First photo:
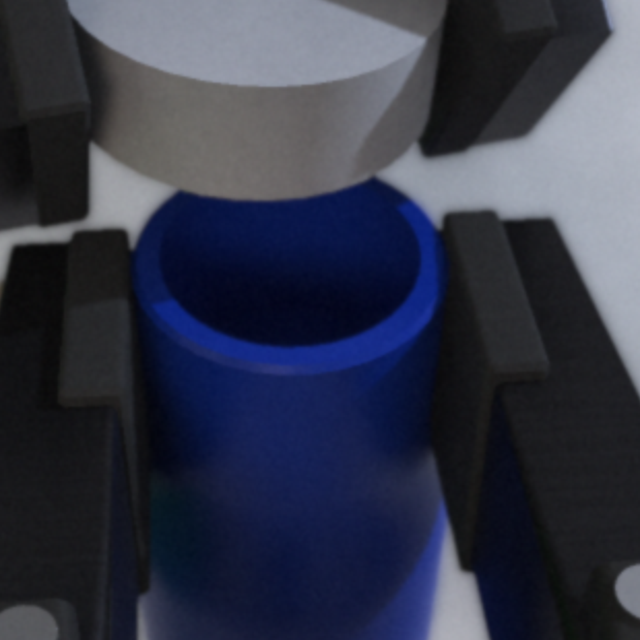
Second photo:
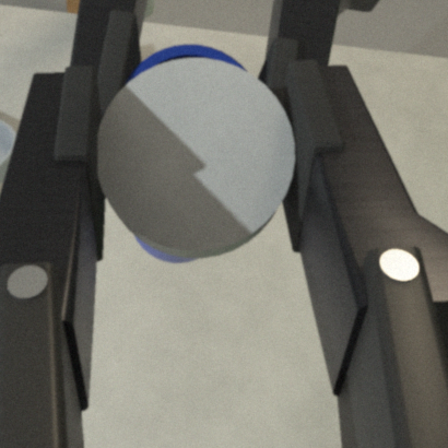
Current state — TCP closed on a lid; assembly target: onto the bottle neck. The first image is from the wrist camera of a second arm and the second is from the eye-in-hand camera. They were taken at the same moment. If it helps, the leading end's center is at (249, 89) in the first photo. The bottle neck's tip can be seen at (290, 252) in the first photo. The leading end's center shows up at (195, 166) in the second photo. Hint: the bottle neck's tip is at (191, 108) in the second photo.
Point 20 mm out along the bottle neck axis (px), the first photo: (291, 56)
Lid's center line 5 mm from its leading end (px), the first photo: (252, 40)
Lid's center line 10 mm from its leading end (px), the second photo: (195, 152)
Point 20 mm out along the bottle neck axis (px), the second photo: (196, 68)
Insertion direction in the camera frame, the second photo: [-0.05, 0.30, 0.95]
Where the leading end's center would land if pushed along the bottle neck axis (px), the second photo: (193, 176)
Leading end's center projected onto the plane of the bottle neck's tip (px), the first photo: (251, 158)
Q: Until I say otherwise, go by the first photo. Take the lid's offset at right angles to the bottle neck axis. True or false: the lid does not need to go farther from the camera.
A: True
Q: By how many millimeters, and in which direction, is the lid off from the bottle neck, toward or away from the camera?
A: 13.2 mm away from the camera
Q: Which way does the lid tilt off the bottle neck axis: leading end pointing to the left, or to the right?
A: Left
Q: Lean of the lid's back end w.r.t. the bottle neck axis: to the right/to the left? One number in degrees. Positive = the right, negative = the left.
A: 3
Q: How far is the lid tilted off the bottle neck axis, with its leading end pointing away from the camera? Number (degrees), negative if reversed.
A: -1
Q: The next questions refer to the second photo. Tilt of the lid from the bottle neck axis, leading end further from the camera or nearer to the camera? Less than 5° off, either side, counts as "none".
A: none
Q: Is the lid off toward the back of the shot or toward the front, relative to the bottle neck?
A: Toward the front
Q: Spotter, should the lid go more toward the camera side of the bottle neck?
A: No
